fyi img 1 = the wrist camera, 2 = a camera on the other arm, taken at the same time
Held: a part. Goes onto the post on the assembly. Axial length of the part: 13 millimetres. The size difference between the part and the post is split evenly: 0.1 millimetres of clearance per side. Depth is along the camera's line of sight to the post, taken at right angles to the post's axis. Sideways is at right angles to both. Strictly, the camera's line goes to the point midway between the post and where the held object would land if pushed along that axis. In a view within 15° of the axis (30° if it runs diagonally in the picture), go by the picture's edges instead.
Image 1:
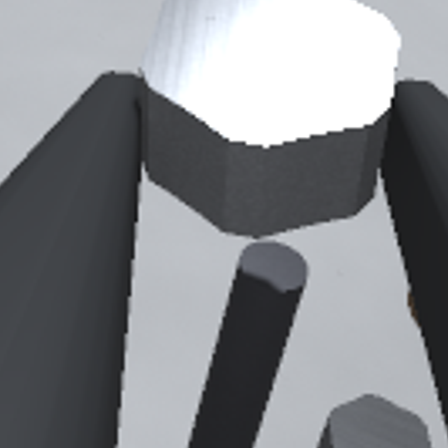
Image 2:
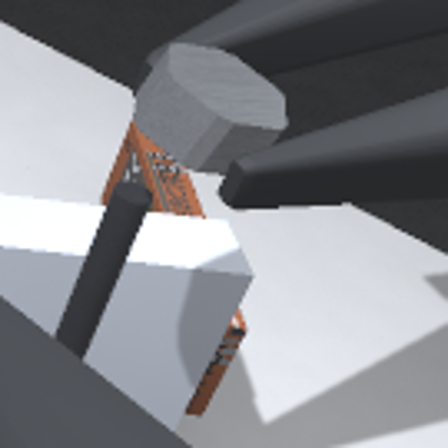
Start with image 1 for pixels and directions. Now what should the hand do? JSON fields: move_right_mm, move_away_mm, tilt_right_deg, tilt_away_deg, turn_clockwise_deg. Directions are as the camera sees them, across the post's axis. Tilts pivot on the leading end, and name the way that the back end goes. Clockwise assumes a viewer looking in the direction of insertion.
{"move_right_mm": 4.8, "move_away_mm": 3.5, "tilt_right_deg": 7, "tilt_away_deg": 10, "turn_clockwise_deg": 0}

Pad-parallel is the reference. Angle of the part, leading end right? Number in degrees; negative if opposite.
0
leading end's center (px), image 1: [263, 144]
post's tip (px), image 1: [274, 265]
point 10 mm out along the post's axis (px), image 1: [293, 200]
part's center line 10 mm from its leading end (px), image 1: [270, 75]
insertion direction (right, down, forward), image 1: [-0.19, 0.83, 0.52]
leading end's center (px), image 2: [189, 134]
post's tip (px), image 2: [133, 192]
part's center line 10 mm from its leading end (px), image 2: [217, 97]
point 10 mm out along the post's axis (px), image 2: [149, 155]
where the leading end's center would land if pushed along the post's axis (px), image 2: [158, 205]
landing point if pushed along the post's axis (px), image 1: [229, 272]

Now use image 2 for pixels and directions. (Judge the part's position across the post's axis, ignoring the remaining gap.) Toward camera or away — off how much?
2 mm toward the camera.

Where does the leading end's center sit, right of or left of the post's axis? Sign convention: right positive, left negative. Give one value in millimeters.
+6

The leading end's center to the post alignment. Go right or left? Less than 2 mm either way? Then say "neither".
left
